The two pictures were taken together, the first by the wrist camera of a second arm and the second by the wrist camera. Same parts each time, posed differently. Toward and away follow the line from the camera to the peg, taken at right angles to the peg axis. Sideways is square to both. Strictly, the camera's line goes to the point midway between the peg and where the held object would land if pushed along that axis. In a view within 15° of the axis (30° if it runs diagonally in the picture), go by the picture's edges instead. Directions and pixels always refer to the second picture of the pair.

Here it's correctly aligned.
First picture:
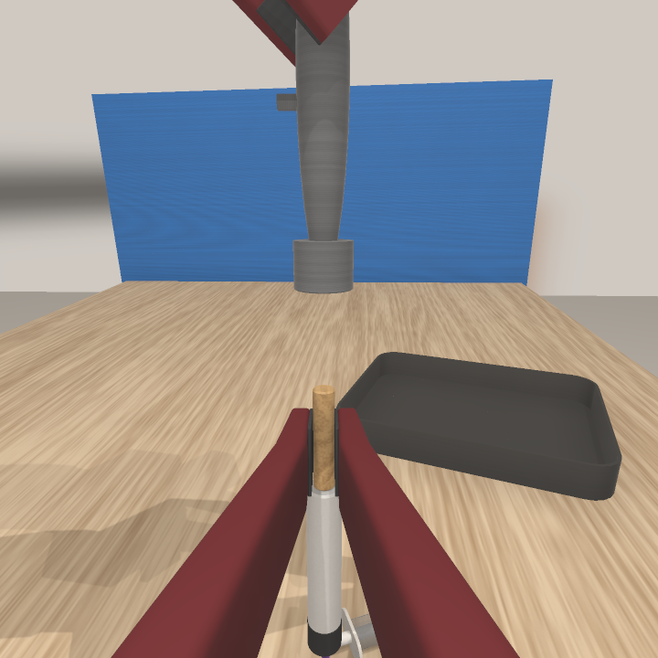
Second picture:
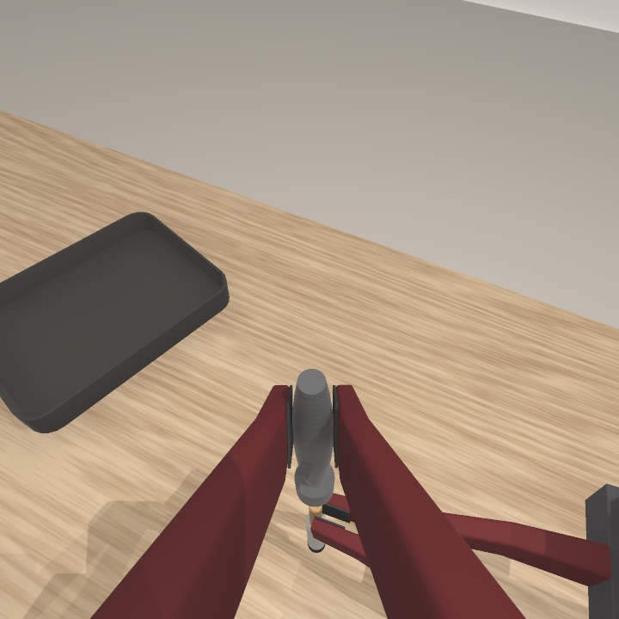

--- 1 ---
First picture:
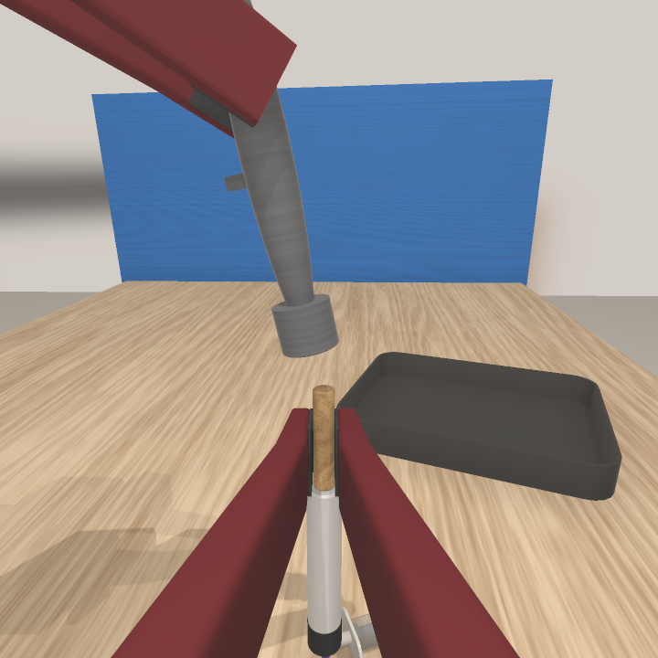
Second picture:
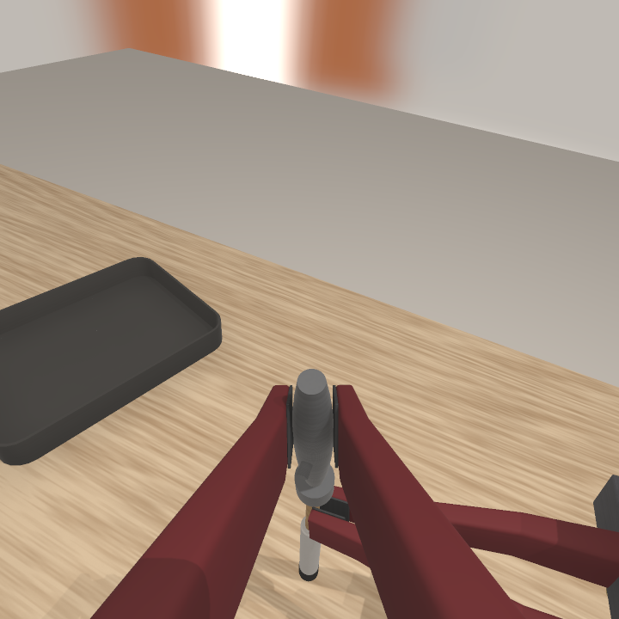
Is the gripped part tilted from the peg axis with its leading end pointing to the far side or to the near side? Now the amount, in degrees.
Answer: far side, 12 degrees

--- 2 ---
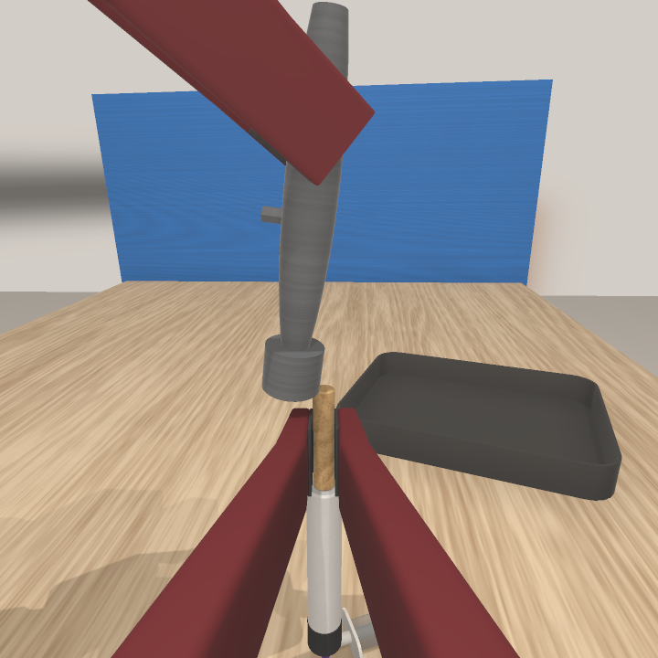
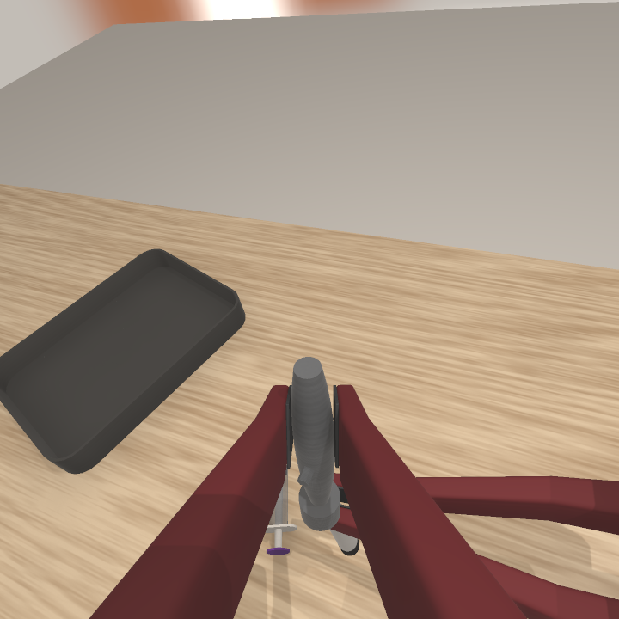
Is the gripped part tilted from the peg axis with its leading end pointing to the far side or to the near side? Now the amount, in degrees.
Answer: 0 degrees

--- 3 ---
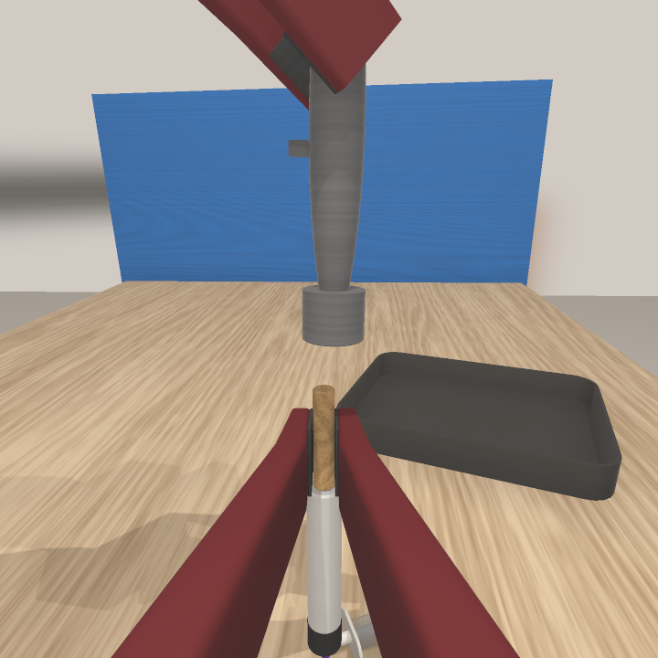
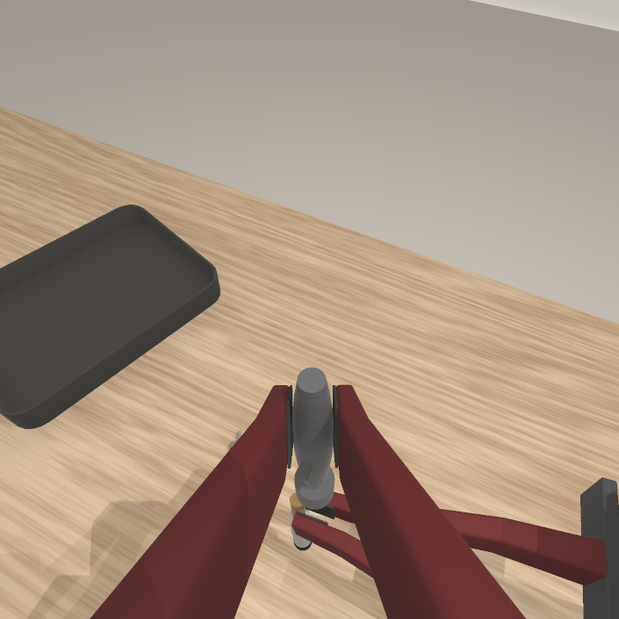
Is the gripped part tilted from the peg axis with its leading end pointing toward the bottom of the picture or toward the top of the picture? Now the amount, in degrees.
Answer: down, 1 degree
